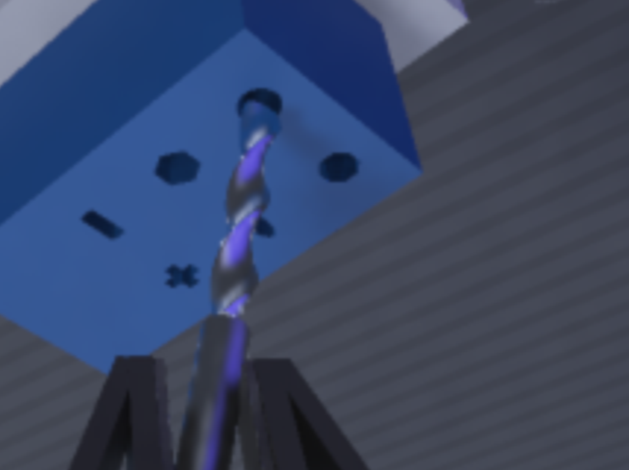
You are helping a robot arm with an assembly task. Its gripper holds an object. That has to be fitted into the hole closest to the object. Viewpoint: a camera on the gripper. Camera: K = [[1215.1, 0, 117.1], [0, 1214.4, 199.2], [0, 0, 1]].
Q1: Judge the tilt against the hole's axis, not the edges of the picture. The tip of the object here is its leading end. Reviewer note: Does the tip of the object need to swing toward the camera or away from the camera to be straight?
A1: The tip needs to swing 3° toward the camera.
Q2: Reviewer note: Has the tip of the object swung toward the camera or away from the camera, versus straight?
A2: The tip has swung 3° away from the camera.
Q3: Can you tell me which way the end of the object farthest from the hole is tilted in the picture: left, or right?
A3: Left
